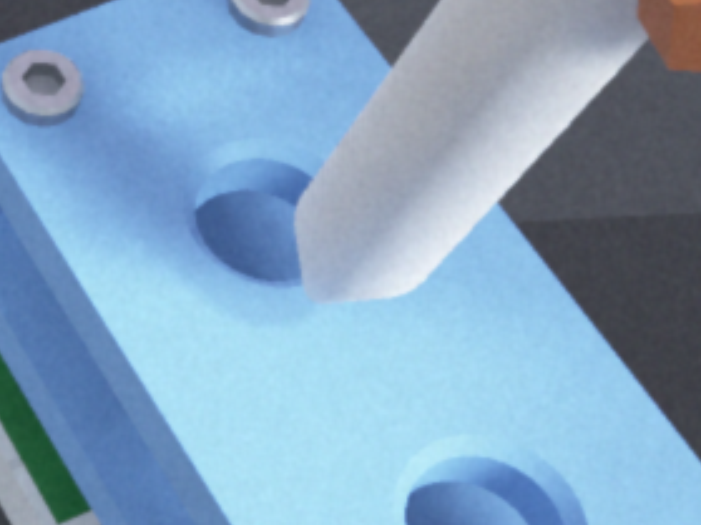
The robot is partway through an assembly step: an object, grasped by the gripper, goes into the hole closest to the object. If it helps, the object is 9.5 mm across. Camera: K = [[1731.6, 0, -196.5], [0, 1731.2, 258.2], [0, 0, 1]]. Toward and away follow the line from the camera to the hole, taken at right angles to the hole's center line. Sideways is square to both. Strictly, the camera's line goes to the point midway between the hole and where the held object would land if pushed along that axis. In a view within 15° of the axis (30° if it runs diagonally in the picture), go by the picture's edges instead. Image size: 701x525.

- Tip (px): (320, 288)
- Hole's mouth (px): (270, 210)
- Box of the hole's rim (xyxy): [198, 150, 344, 273]
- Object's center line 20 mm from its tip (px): (436, 144)
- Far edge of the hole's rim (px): (297, 158)
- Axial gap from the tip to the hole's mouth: 2.6 mm
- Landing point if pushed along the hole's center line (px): (310, 306)
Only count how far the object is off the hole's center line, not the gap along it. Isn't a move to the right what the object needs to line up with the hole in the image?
No
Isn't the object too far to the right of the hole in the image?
Yes
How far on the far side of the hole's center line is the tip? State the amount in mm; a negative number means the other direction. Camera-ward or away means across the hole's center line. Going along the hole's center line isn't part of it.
-6.1
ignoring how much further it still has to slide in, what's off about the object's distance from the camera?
it's too close
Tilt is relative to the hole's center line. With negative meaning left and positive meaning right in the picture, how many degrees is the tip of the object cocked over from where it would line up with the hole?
-6°
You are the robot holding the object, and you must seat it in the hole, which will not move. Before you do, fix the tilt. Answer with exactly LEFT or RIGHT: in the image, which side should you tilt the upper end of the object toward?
LEFT
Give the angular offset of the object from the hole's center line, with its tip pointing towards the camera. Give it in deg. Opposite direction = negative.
-1
